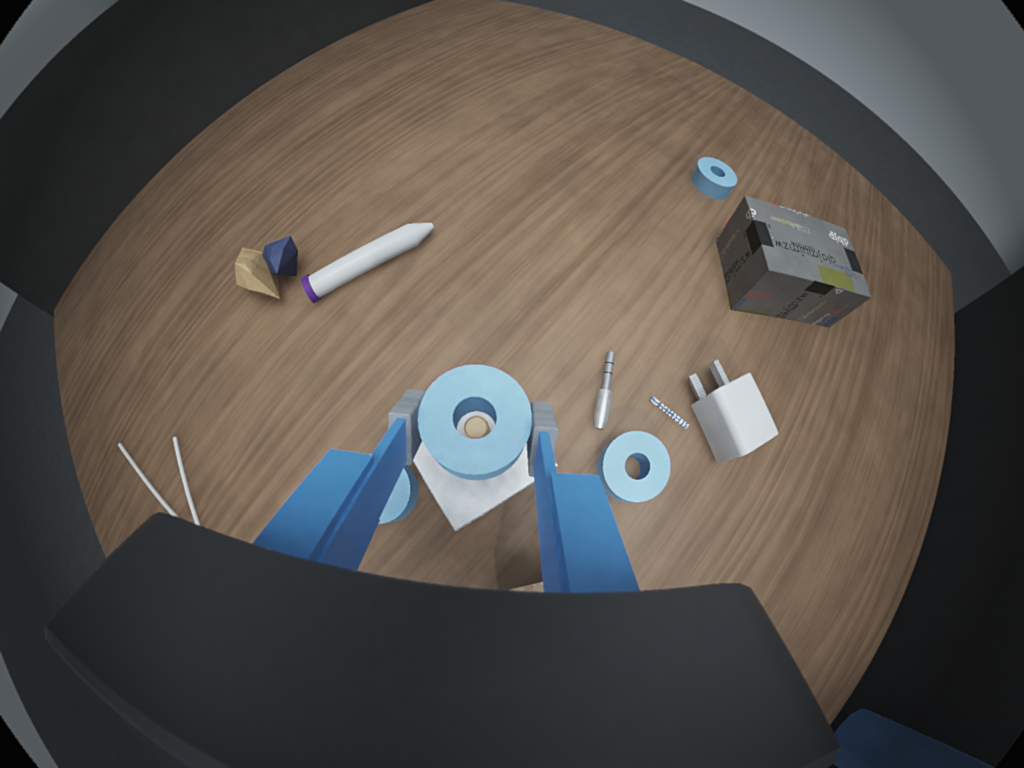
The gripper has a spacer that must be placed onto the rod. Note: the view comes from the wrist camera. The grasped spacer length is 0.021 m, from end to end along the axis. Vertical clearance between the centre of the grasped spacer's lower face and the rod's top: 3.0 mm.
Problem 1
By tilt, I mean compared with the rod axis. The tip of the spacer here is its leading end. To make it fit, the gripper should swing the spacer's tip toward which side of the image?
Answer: Right
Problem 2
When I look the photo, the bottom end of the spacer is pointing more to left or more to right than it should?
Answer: left
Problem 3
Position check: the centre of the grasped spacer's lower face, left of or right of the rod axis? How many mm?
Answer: 0.5 mm right
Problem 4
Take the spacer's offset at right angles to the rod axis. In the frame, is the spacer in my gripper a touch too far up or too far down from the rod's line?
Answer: down
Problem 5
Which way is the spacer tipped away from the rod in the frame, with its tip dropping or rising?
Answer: dropping
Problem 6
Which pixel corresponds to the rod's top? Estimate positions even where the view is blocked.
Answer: (476, 427)
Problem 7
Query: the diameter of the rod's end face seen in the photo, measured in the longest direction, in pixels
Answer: 20
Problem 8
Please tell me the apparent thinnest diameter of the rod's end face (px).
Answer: 20
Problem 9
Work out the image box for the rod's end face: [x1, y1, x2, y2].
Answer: [465, 417, 486, 437]
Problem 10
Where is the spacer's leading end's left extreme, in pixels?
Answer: (426, 428)
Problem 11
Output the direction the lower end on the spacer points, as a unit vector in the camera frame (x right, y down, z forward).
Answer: [-0.07, 0.36, 0.93]
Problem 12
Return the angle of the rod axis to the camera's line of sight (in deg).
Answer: 12.5
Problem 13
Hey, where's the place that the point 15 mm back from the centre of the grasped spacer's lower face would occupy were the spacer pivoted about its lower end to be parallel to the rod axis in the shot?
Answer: (472, 423)
